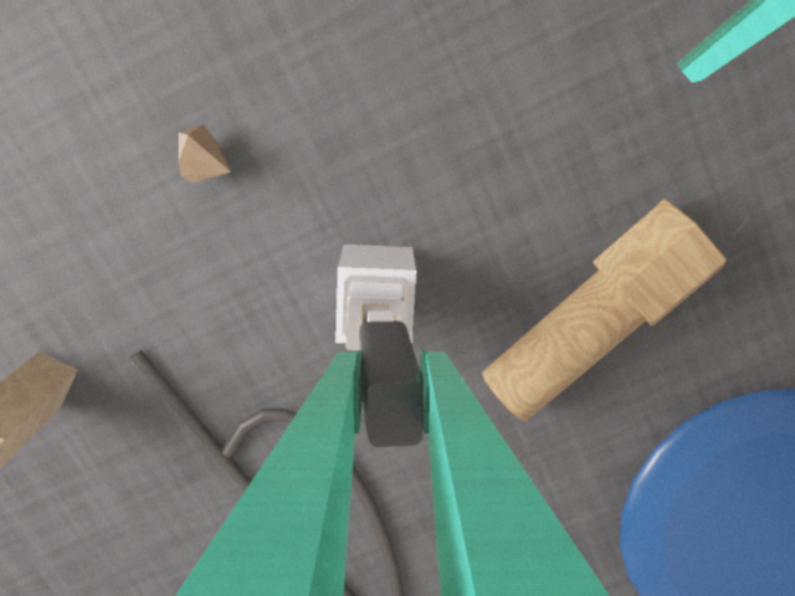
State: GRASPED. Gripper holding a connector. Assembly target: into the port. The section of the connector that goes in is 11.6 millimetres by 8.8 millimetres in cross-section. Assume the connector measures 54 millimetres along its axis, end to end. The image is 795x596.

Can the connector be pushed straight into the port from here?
Not yet. Tilt the connector's tail end 3.9 degrees left, pivoting on its leading end. Roll it 2.9 degrees clockwise, as seen from its tail end. Move the connector 1 mm left and 3 mm away from the camera. Then guide it straight in.
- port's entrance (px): (374, 324)
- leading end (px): (379, 330)
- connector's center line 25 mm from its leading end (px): (385, 363)
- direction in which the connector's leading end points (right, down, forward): [-0.08, -0.29, 0.95]
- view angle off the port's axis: 18.5 degrees
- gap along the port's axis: 14 mm
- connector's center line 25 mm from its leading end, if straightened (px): (378, 363)
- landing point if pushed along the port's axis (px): (379, 315)
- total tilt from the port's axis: 3.9 degrees
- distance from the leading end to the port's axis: 3 mm
